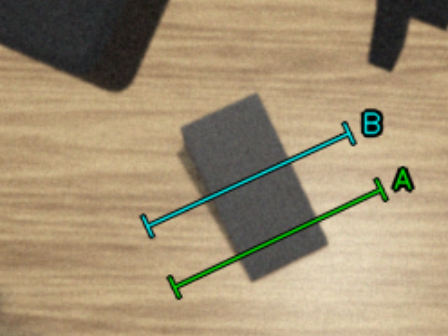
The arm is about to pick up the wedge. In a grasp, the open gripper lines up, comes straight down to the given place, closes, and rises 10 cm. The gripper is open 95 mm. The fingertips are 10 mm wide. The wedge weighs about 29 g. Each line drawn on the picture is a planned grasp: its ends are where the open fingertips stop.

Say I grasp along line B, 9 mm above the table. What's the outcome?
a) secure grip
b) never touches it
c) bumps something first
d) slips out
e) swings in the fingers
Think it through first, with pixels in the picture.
Open fingertips: (147, 226) and (348, 133)
Way in: clear.
The fingers overlap it by 7 mm from their tips.
Width at the pads: 35 mm
Once gripped, the pads press on it head-on.
Weight: about 29 g
Center of mass: (245, 171), 4 mm horizontally from the middle of where it's gripped
The pads can hold that.
Answer: a
